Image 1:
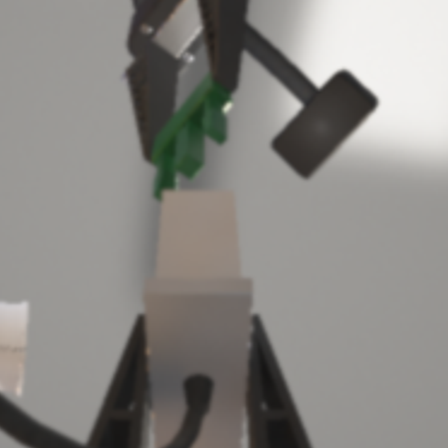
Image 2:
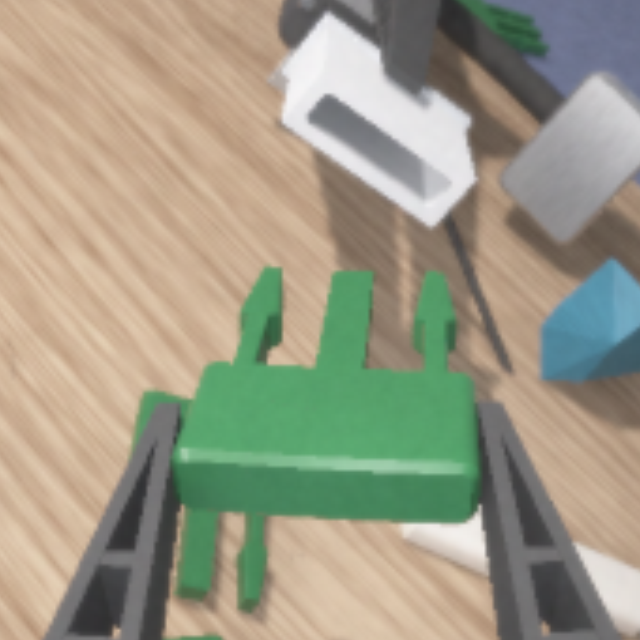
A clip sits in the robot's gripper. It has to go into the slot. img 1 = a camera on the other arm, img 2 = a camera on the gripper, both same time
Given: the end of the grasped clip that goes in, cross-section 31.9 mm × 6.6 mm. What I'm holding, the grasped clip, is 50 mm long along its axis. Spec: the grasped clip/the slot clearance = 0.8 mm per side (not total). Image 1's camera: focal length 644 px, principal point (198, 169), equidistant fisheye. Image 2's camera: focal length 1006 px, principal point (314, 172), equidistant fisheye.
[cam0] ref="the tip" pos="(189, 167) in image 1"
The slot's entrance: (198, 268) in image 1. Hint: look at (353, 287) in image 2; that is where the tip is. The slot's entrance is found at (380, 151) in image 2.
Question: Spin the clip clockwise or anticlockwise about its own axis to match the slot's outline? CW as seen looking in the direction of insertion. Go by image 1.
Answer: clockwise

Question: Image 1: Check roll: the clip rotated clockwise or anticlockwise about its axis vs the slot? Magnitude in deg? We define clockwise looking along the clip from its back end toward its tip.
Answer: anticlockwise, 37.6°

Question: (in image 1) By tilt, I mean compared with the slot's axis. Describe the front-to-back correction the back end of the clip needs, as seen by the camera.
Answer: Leaning toward the camera

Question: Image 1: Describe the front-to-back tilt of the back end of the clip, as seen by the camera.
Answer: Leaning away from the camera

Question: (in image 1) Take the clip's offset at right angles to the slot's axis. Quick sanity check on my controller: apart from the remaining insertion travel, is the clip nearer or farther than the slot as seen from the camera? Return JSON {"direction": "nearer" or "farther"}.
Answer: {"direction": "farther"}

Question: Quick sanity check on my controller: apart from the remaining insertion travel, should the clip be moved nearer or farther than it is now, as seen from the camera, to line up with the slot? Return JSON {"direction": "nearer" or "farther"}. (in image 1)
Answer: {"direction": "nearer"}
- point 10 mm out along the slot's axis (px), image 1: (198, 242)
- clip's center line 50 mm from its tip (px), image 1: (191, 112)
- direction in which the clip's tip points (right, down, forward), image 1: [-0.01, 0.41, -0.91]
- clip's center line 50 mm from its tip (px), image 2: (323, 493)
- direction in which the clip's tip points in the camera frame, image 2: [0.10, -0.37, 0.92]
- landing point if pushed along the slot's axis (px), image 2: (355, 149)
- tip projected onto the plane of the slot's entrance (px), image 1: (186, 282)

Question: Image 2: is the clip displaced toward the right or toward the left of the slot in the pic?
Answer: toward the left

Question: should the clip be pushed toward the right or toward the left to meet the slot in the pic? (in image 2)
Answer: toward the right
